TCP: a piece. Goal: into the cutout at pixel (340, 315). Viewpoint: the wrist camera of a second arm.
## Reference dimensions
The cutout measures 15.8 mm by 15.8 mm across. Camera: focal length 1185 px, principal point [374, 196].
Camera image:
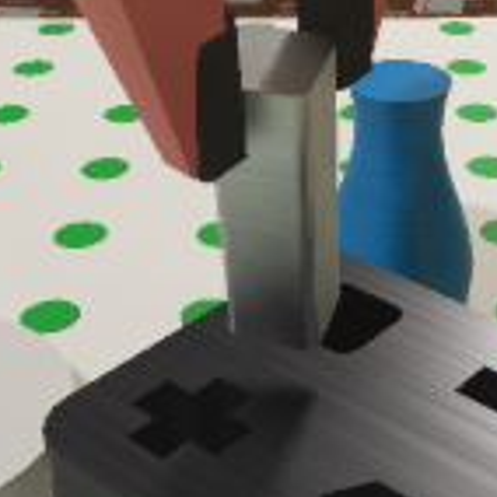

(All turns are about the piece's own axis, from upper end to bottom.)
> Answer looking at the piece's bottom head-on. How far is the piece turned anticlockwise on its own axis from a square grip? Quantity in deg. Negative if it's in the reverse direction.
-24
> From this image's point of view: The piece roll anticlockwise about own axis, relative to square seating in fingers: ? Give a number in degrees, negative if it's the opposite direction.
+24
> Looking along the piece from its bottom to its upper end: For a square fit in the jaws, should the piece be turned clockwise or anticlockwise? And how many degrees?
anticlockwise, 24°
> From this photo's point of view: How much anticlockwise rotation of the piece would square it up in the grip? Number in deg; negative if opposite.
-24
